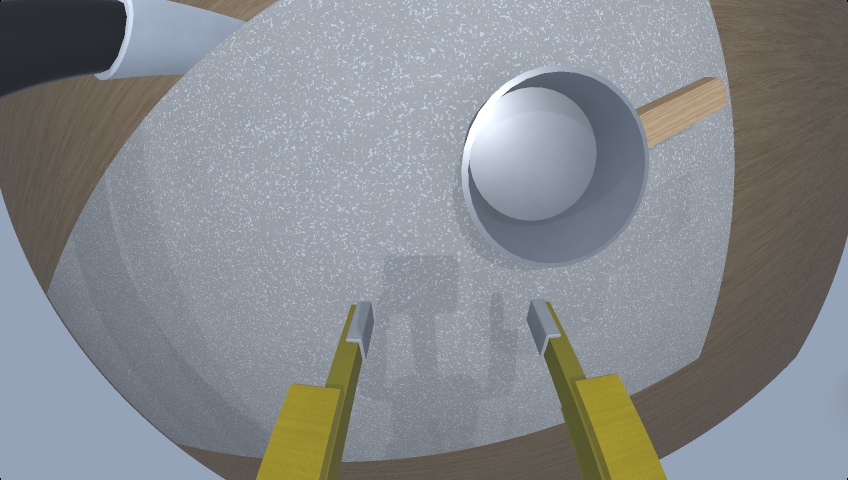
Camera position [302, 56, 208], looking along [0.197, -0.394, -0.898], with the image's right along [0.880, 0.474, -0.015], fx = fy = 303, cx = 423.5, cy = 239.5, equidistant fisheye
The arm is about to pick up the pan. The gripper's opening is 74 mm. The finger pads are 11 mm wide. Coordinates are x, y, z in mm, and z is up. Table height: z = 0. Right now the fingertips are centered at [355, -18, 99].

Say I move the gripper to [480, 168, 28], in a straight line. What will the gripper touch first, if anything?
The pan

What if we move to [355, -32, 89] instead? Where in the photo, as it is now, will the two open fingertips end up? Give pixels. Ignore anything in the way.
[365, 316] and [506, 315]

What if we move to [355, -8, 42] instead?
[394, 241] and [512, 240]
